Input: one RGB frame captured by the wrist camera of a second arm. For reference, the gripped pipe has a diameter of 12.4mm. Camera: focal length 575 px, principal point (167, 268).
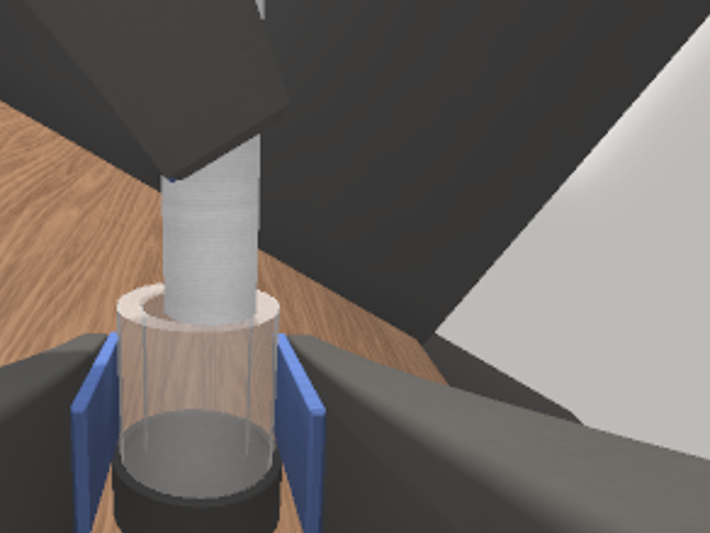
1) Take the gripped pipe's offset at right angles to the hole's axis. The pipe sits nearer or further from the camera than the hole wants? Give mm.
Nearer, 6 mm.

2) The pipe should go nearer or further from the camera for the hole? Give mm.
Further, 6 mm.

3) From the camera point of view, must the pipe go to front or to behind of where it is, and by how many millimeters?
To behind, 6 mm

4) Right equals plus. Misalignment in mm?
2 mm
